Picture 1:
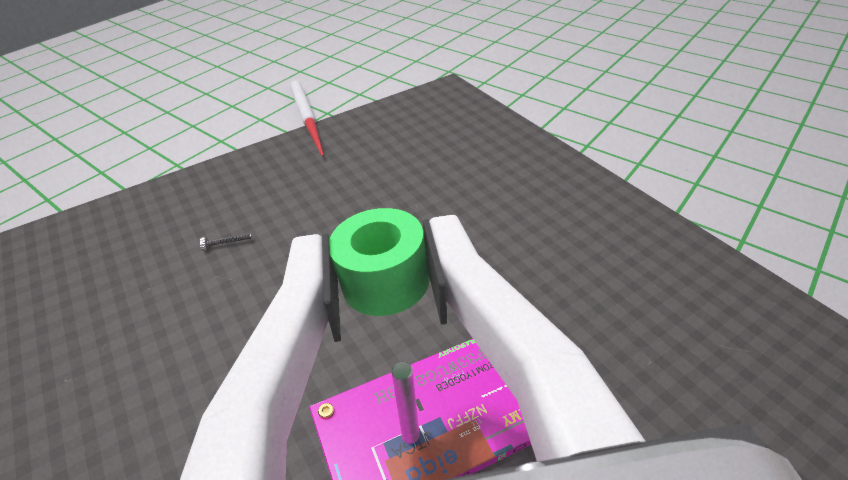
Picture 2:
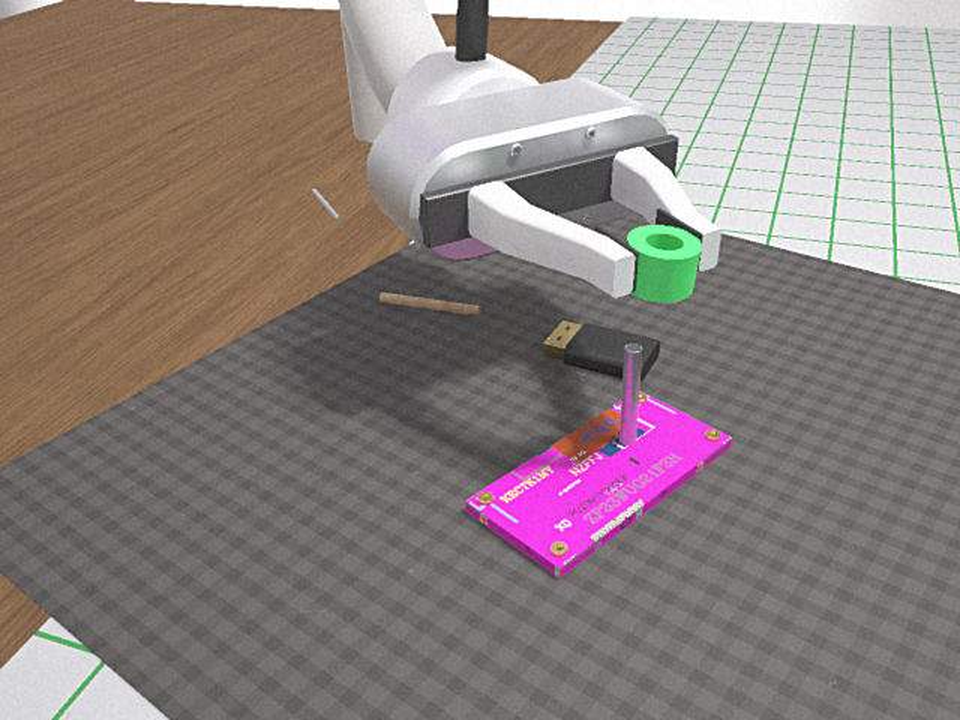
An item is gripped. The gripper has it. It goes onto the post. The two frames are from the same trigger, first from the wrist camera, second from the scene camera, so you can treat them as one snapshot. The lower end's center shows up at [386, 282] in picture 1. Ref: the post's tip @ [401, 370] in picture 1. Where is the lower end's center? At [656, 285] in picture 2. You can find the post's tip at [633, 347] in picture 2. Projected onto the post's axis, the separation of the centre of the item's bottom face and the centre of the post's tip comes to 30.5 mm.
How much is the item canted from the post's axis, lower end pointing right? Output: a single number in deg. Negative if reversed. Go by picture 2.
-5.0

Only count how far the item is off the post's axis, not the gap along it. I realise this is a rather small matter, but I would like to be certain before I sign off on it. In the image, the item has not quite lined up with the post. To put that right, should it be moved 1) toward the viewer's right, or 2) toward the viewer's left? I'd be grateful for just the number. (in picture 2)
2

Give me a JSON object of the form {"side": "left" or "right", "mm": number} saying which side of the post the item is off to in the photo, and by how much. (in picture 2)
{"side": "right", "mm": 6.7}

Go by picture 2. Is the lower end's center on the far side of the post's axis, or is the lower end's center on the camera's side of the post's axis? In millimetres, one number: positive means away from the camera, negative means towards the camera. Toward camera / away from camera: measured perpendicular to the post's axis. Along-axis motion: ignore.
-6.9

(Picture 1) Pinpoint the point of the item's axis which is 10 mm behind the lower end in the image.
[380, 256]

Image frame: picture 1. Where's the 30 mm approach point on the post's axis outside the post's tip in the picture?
[393, 309]

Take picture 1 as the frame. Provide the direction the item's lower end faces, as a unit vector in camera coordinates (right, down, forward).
[0.11, 0.75, 0.65]

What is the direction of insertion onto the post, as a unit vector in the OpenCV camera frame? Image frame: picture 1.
[0.04, 0.72, 0.69]

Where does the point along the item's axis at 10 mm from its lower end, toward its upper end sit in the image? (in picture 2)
[661, 259]

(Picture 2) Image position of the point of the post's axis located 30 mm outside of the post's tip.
[638, 276]

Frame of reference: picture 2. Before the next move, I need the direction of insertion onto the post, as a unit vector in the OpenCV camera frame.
[0.04, 0.84, 0.54]

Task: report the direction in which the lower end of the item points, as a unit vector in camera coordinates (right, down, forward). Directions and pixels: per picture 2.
[-0.05, 0.83, 0.56]

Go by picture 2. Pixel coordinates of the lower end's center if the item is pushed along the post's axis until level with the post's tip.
[651, 358]

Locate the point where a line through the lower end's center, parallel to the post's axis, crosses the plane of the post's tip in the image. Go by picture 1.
[395, 344]
